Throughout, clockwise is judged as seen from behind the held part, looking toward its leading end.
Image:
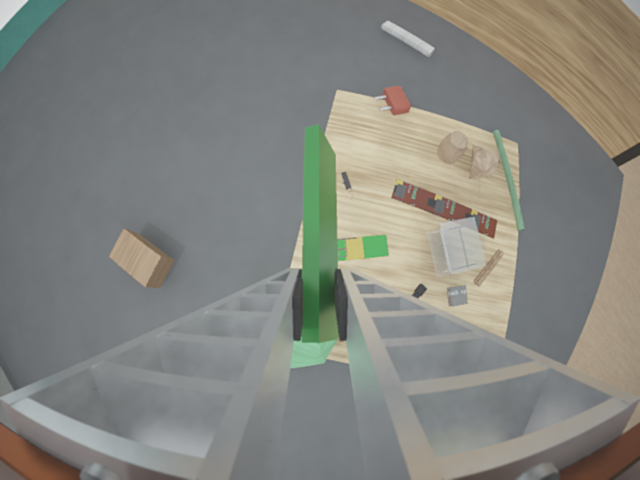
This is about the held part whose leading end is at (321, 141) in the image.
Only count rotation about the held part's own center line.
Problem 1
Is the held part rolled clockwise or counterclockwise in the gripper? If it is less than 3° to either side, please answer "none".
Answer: counterclockwise
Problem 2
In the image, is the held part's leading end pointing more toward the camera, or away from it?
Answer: away
